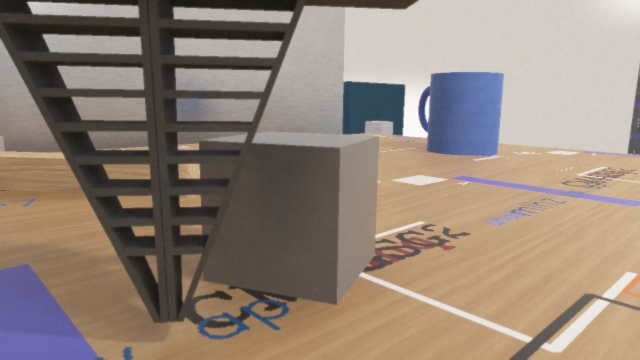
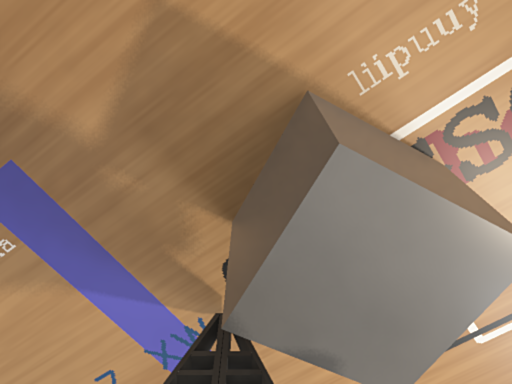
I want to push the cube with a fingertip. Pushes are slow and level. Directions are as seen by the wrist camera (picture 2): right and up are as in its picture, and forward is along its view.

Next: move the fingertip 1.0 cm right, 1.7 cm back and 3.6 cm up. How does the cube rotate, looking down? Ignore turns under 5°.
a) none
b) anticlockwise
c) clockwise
c
